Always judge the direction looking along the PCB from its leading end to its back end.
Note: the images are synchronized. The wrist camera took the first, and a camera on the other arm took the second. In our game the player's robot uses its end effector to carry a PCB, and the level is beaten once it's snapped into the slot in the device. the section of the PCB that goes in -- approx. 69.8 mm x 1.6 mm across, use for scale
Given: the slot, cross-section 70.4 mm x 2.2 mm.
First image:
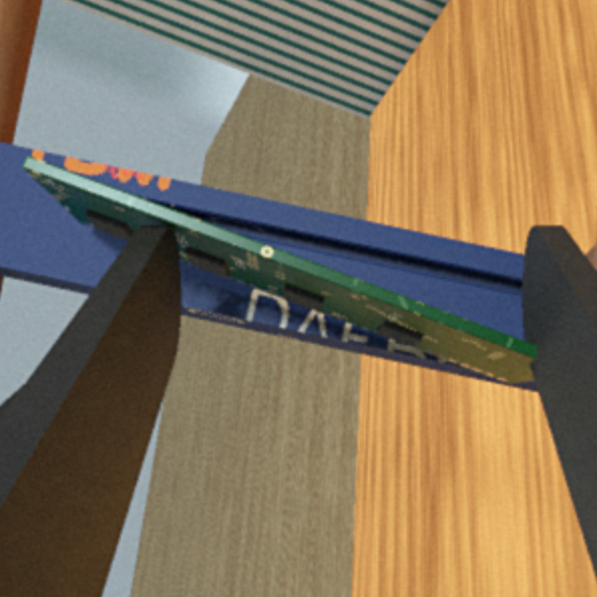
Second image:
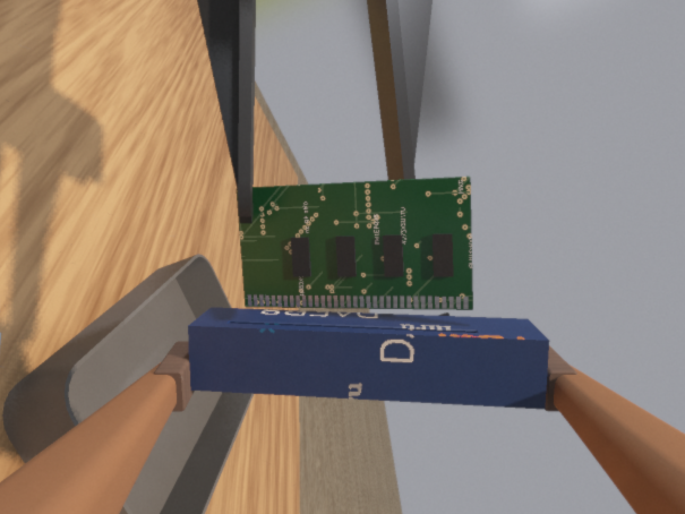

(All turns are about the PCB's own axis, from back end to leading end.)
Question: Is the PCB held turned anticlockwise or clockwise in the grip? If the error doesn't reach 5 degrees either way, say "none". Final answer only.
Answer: anticlockwise
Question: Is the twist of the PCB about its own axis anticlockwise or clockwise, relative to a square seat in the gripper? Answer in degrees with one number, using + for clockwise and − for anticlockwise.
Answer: -20.2
